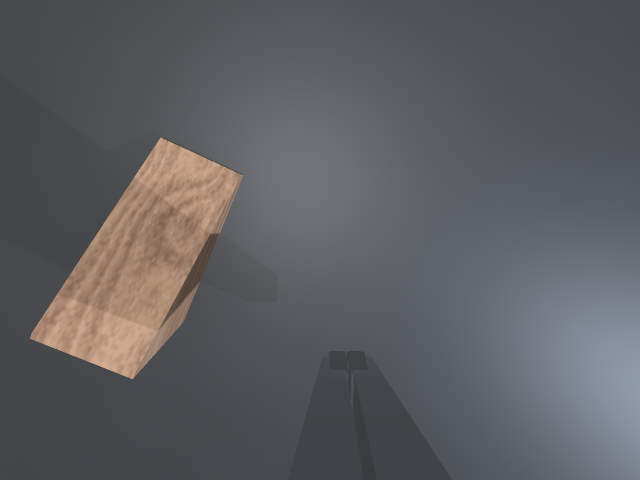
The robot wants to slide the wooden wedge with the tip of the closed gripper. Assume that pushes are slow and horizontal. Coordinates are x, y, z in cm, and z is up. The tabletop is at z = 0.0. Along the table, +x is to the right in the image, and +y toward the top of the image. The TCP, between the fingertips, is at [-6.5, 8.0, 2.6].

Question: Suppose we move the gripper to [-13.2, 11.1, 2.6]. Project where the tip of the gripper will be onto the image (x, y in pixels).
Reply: [153, 284]

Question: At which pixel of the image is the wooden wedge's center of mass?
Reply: [149, 266]

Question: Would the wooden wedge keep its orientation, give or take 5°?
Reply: Yes.

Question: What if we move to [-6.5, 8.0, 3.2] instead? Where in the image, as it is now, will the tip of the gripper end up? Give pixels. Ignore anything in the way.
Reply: [347, 374]

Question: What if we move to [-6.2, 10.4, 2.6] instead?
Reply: [354, 301]

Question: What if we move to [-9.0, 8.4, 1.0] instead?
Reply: [282, 333]

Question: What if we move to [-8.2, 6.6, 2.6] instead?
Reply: [300, 400]
